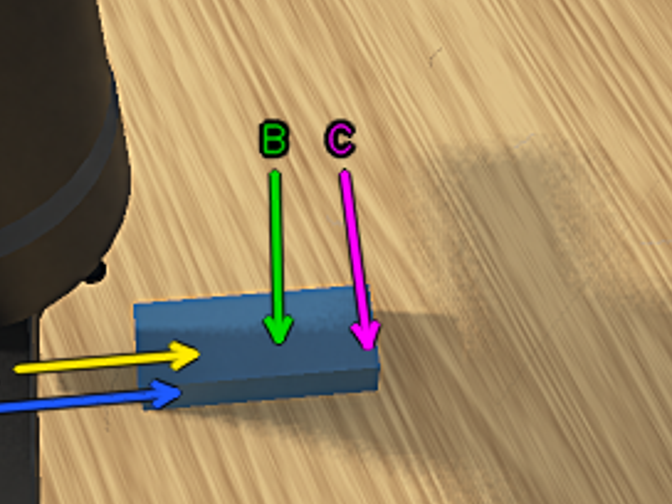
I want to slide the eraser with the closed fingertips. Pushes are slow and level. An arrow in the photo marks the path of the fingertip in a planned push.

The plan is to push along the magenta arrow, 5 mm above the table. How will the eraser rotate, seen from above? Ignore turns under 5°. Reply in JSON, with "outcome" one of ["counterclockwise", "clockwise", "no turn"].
{"outcome": "clockwise"}
